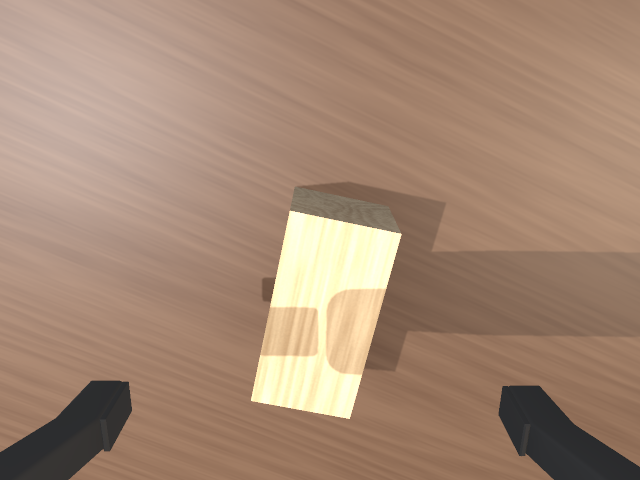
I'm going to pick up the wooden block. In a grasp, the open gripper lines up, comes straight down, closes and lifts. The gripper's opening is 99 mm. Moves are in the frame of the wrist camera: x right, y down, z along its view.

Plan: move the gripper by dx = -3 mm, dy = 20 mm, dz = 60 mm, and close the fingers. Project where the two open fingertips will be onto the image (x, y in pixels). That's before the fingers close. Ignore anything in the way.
(179, 400) and (437, 403)

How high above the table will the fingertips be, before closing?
20 mm

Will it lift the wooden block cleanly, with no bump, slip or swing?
No.

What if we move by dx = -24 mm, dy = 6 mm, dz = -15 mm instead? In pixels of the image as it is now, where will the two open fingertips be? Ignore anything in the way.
(8, 439) and (421, 444)
